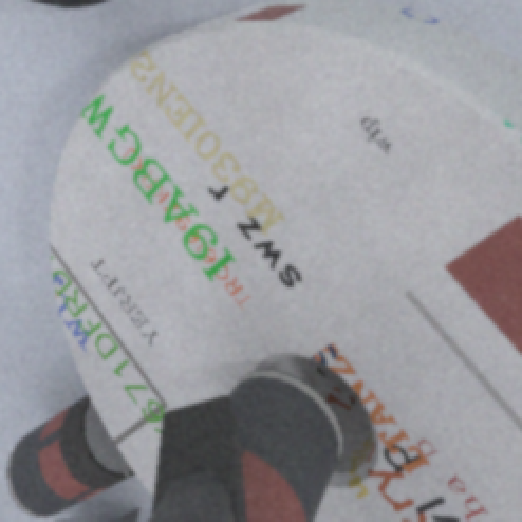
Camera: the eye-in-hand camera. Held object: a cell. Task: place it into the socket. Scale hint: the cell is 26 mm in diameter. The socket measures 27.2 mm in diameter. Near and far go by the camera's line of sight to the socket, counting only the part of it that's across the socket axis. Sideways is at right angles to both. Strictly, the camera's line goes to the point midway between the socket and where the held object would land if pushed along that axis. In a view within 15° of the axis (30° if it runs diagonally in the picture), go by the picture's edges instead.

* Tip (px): (285, 421)
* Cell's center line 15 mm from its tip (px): (259, 473)
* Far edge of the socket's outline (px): (284, 453)
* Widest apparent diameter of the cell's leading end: 127 px
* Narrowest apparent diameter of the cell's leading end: 86 px
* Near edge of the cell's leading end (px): (311, 385)
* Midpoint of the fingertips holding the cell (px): (226, 512)
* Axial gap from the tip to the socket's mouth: 3 mm
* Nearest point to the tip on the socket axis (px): (305, 427)
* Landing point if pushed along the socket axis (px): (290, 414)
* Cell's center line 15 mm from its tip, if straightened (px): (250, 467)

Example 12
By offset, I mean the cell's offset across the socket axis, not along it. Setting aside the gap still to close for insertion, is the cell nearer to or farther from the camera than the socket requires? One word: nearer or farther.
farther

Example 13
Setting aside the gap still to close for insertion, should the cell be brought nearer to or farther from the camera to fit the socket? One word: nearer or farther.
nearer

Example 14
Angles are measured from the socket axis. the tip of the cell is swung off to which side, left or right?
left

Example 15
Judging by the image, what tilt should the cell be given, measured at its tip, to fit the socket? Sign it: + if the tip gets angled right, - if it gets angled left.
7.4°
